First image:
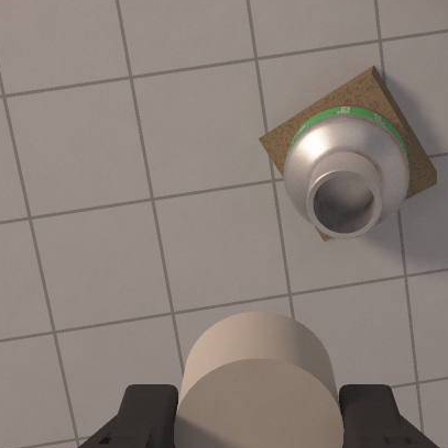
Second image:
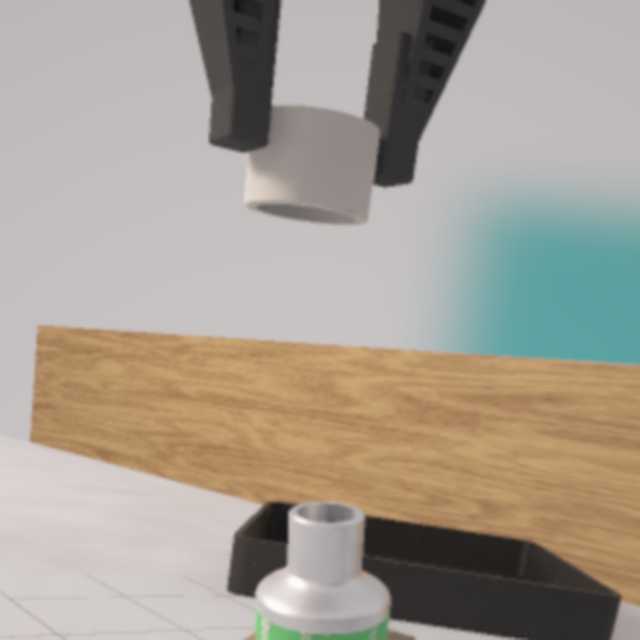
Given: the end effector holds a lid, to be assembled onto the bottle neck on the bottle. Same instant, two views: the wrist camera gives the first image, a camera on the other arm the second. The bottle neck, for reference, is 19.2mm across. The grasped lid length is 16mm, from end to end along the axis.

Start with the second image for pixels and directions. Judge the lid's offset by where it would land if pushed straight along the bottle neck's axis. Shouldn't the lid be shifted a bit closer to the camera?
No

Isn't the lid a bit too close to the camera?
Yes

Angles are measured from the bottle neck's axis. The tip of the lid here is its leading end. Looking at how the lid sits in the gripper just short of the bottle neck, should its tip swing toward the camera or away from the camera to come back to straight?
Its tip should swing 7.4° away from the camera.

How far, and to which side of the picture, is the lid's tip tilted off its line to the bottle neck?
4.7° to the left

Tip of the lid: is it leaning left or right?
Left.

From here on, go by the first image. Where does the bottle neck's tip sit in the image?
[343, 205]

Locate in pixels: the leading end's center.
[258, 378]

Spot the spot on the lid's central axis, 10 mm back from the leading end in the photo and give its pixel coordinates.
[258, 411]

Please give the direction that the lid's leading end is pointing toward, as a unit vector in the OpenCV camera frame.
[0.00, -0.24, 0.97]

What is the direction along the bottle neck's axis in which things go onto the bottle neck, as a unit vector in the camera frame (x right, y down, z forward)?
[0.13, -0.31, 0.94]

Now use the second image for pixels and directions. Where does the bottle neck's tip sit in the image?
[327, 512]

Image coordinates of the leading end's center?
[306, 214]

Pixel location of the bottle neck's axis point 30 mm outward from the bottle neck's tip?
[333, 392]

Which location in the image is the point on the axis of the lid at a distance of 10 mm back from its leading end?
[312, 159]

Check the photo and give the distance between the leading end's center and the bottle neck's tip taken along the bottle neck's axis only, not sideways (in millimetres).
68

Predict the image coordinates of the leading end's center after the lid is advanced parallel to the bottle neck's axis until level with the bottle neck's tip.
[296, 527]

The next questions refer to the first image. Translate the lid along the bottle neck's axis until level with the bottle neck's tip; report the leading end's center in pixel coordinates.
[293, 228]

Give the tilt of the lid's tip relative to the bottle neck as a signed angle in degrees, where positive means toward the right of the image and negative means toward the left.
-7.2°

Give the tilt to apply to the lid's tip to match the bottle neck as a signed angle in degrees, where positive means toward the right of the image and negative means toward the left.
+7.2°
